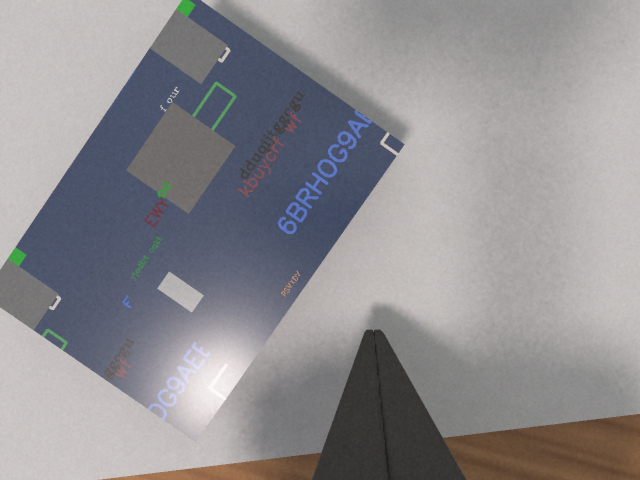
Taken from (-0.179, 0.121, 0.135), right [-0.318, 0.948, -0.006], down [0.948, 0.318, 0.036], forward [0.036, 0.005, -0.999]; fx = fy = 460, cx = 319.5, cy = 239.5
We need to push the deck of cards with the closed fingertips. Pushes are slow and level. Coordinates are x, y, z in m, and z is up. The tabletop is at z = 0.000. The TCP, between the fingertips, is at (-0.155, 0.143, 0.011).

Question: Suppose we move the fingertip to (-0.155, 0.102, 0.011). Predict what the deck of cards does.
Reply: It slides, and turns clockwise by about 15° (seen from above).
